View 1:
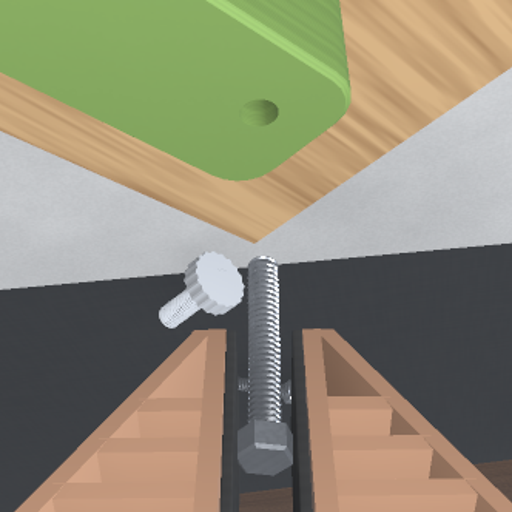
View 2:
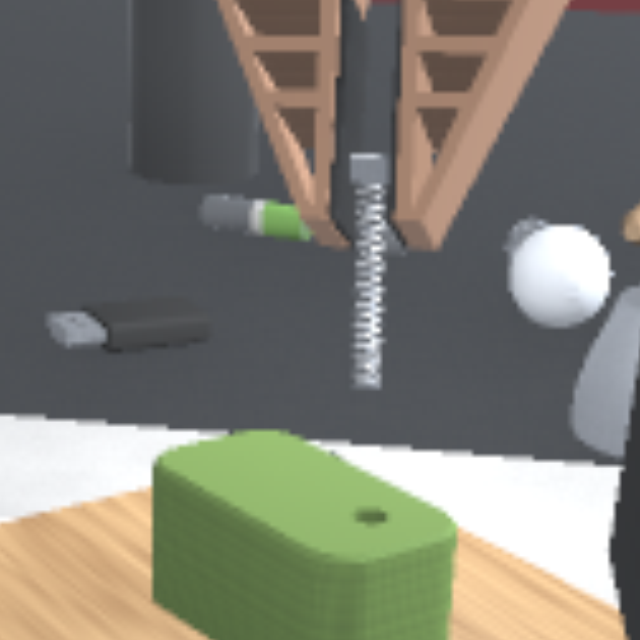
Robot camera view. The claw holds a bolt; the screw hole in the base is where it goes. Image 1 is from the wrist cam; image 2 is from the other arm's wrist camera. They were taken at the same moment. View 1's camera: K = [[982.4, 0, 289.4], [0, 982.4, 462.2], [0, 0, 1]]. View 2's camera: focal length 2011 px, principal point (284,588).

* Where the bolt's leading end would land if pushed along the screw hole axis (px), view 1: (252,136)
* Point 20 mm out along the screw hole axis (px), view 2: (378,378)
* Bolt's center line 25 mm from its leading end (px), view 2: (371,193)
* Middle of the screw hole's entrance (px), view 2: (369,516)
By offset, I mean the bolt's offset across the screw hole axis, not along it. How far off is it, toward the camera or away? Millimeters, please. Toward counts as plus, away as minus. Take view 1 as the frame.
-4.6 mm
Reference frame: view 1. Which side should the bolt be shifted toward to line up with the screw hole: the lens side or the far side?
the lens side
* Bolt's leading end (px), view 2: (366,386)
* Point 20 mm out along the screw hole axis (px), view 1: (270,243)
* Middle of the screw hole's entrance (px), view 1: (258,113)
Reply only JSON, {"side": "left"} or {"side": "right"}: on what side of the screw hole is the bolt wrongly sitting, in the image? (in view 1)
{"side": "left"}
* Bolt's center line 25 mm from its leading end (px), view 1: (264,426)
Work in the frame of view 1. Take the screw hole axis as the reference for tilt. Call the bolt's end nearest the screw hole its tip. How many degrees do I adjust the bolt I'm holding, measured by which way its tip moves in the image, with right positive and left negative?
-3°
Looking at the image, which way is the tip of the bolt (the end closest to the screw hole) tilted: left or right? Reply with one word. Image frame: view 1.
right
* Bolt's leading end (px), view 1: (263,265)
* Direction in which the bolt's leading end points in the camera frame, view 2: [-0.02, 0.97, 0.23]
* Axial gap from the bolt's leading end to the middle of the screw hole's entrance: 20.3 mm
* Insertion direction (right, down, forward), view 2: [-0.04, 0.91, 0.42]
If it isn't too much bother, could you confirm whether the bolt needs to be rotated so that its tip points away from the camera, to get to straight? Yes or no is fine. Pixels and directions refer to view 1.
No
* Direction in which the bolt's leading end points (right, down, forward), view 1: [-0.02, -0.85, 0.53]
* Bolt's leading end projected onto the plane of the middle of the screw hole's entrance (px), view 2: (358,528)
